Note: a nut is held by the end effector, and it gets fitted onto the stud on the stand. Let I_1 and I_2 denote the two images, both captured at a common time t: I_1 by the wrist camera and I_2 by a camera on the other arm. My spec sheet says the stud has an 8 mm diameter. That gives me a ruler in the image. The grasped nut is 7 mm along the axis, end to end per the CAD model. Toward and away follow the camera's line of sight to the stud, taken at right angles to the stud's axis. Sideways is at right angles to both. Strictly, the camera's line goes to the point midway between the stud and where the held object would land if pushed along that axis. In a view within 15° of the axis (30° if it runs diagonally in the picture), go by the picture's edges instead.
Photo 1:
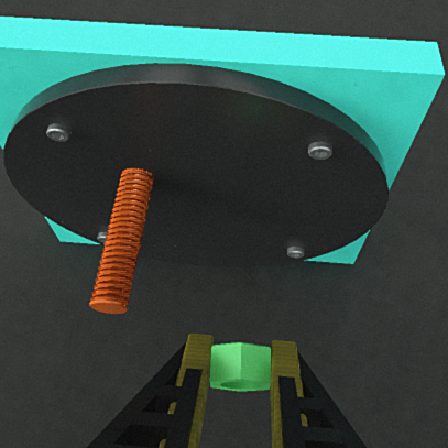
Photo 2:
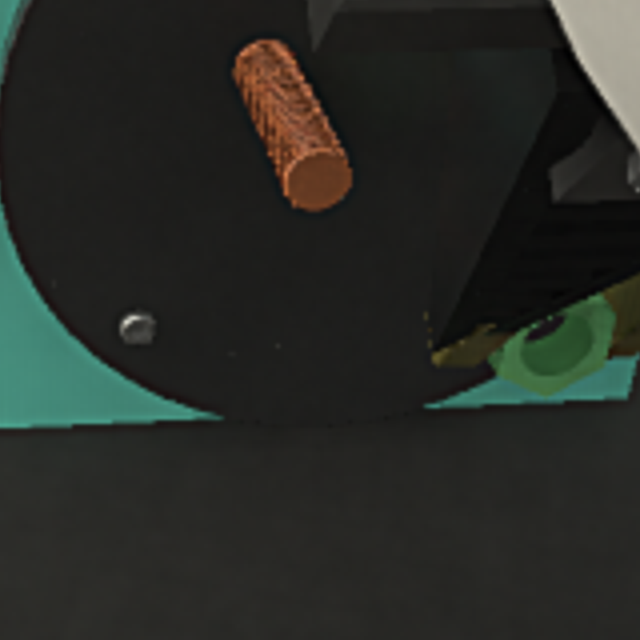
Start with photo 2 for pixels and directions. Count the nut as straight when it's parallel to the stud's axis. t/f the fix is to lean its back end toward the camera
true
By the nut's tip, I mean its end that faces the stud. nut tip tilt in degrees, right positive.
-1.9
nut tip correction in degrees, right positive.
1.9
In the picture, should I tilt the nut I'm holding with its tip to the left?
No
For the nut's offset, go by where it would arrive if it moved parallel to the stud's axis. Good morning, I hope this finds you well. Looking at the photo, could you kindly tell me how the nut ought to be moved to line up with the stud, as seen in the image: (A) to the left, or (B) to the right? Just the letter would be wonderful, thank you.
A
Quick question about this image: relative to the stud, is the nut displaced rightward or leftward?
It's displaced rightward.
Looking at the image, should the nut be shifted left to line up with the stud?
Yes
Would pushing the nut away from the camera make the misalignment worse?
Yes
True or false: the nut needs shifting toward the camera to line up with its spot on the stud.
True
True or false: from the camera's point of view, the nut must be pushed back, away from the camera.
False
